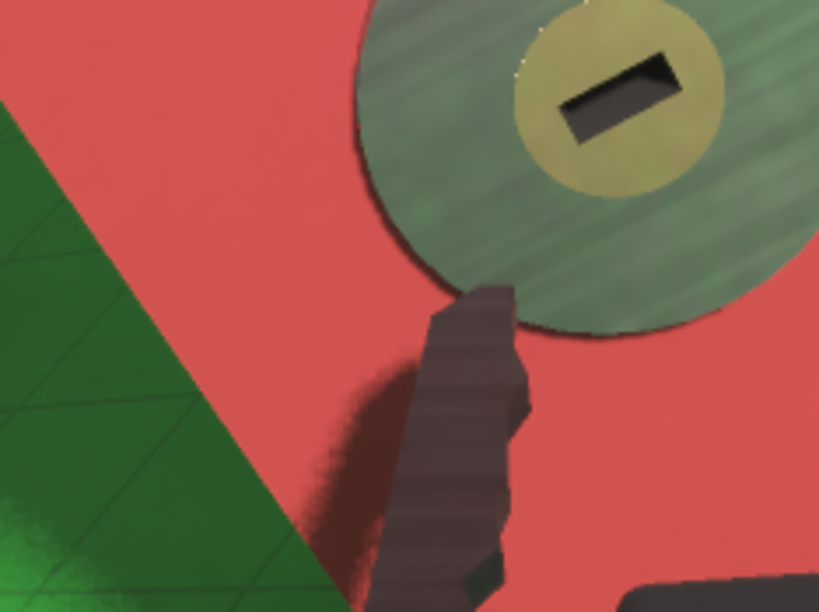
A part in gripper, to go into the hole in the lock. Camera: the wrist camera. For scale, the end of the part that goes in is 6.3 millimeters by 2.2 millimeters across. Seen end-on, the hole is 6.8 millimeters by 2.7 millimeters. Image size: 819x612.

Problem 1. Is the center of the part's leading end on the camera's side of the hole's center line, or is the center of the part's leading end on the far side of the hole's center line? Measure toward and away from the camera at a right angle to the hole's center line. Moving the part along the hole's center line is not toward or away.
Far side

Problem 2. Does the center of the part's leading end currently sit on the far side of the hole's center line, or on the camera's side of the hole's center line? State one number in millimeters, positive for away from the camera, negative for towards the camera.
+2.2

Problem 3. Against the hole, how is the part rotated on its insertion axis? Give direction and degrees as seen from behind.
Clockwise 22.8°

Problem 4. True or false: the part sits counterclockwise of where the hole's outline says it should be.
False.

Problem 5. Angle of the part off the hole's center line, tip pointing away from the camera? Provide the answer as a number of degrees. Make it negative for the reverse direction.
-1.8

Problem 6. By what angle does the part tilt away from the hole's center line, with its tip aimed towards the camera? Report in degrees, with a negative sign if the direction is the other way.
+1.8

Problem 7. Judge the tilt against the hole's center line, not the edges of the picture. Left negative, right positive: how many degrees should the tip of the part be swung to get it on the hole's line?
-12.5°

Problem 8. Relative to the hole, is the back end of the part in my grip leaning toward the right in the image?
No
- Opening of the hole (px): (620, 97)
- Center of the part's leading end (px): (498, 303)
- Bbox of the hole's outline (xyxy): [556, 49, 683, 145]
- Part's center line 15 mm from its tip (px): (467, 461)
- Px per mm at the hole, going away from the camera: 16.4
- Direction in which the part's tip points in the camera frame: [0.05, -0.63, 0.78]
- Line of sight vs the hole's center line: 23.1°
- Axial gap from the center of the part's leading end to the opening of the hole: 16.3 mm
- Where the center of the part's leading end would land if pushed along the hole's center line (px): (469, 180)
